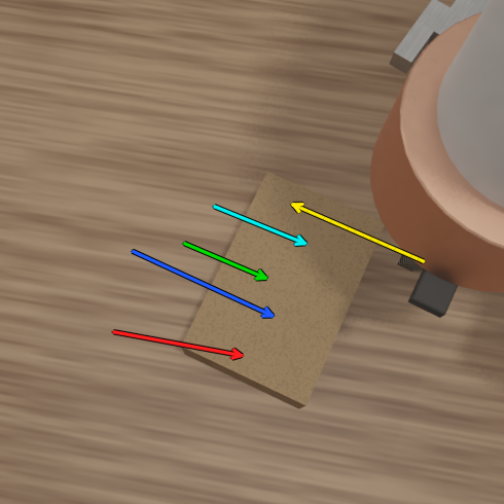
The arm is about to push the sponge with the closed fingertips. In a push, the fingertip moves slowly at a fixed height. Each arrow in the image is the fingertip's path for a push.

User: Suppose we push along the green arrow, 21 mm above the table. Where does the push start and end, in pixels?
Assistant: From (184, 243) to (265, 278)

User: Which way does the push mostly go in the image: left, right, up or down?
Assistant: right

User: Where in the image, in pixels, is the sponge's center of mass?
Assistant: (283, 289)

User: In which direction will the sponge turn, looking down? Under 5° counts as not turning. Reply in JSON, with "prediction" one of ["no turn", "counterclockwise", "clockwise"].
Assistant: {"prediction": "no turn"}
